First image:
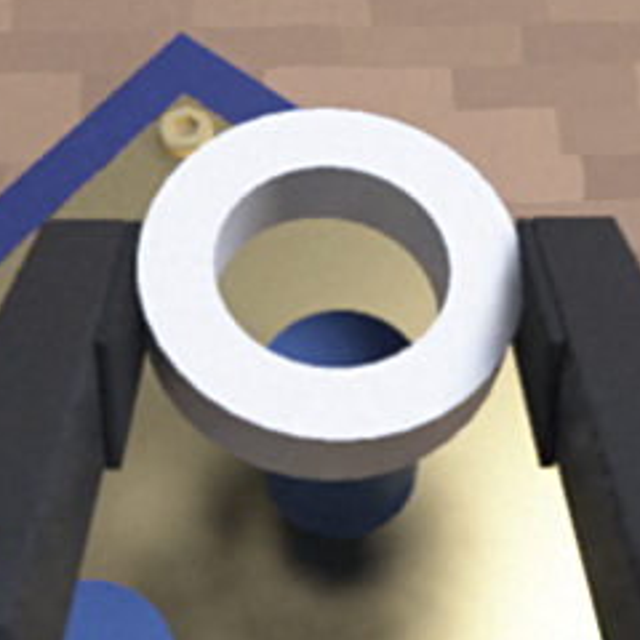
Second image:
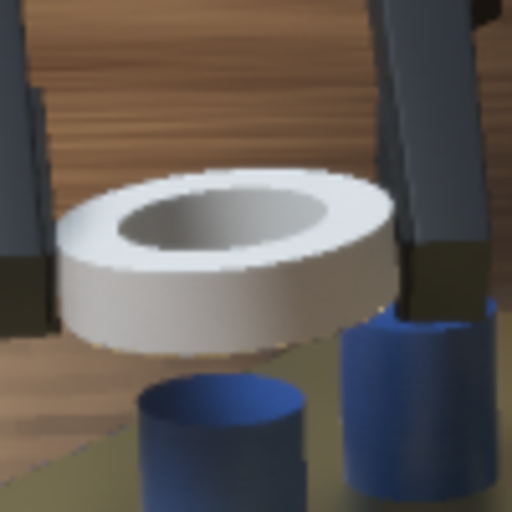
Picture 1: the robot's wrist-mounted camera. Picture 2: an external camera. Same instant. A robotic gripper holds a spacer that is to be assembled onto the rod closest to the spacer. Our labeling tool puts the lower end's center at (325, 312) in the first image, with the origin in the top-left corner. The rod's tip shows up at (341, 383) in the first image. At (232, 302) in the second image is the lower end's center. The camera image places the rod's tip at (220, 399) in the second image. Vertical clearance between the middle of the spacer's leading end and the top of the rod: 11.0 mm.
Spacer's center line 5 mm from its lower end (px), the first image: (329, 285)
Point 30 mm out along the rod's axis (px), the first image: (342, 217)
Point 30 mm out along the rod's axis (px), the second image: (208, 117)
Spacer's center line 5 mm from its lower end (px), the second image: (226, 255)
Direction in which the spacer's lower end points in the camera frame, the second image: [0.05, 0.88, 0.47]
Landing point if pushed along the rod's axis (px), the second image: (236, 404)
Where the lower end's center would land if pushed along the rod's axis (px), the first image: (325, 367)
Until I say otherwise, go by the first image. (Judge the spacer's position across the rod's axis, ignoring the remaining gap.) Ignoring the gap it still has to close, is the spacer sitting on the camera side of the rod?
No
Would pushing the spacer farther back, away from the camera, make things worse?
Yes
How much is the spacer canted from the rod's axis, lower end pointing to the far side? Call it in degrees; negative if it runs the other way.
0
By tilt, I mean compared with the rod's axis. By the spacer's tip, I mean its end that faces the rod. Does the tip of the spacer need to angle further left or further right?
Further right
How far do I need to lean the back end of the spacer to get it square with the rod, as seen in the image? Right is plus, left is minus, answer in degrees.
-4°
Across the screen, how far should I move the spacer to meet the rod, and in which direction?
1.6 mm to the right
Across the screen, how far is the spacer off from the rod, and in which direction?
1.6 mm to the left
